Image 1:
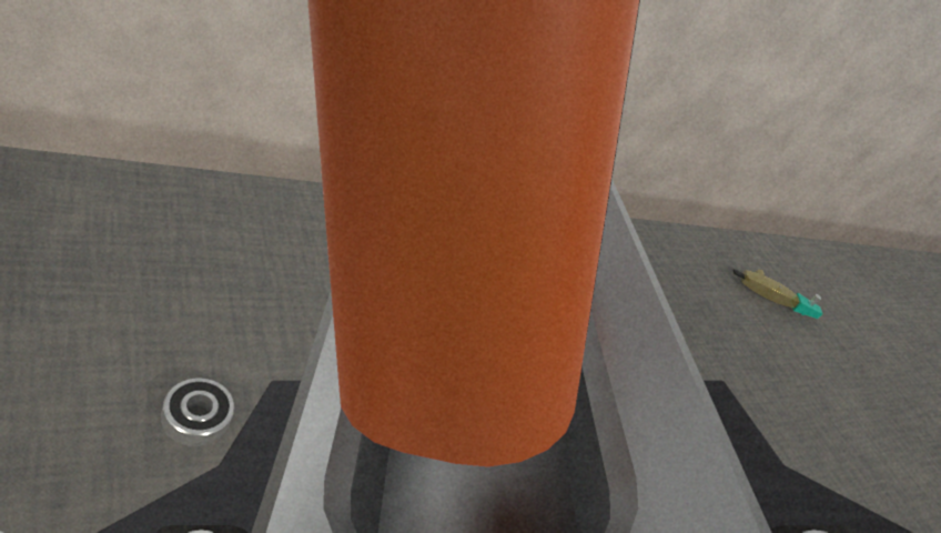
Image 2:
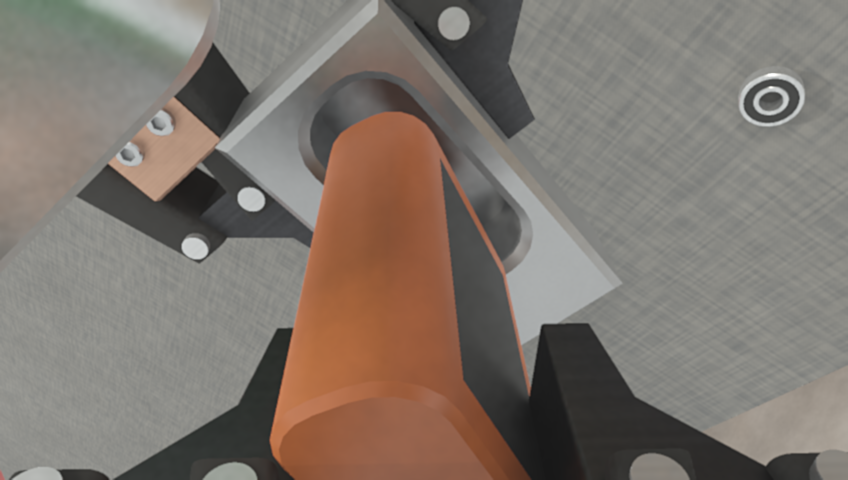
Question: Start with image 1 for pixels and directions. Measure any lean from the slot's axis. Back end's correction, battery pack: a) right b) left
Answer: b
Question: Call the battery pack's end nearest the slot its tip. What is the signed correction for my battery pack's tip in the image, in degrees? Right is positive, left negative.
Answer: 2°
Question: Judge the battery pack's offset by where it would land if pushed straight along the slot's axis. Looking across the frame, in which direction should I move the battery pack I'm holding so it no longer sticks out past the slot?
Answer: To the left.
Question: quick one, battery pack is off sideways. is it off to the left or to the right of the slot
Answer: to the right
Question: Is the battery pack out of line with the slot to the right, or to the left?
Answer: right
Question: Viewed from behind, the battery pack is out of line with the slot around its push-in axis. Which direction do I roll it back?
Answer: Counterclockwise
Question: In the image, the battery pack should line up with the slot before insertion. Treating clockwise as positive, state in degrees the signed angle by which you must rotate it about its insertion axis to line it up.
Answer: -14°
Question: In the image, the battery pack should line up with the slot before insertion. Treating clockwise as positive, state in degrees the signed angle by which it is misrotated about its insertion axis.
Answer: +14°
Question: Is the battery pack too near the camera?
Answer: No
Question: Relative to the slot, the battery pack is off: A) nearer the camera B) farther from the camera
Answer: B
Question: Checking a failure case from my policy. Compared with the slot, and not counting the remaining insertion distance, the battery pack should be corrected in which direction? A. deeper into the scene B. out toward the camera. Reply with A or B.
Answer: B
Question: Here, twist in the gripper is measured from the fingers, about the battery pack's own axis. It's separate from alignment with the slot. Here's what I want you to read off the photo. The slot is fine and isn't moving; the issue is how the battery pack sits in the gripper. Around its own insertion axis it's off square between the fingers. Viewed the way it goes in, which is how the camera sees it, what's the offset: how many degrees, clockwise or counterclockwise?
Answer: 26 degrees counterclockwise
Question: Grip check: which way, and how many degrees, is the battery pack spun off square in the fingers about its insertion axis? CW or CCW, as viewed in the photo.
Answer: CCW 26°
